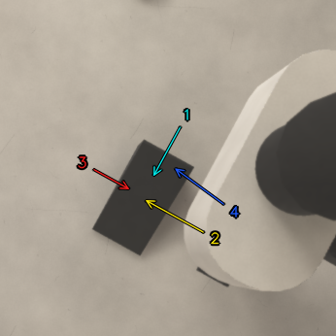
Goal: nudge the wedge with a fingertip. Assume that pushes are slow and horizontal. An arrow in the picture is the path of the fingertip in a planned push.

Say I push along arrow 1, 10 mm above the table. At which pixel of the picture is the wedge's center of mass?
(147, 187)

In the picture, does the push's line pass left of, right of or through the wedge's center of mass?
Through it

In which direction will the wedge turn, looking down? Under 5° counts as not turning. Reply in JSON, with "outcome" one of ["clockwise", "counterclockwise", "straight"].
{"outcome": "straight"}
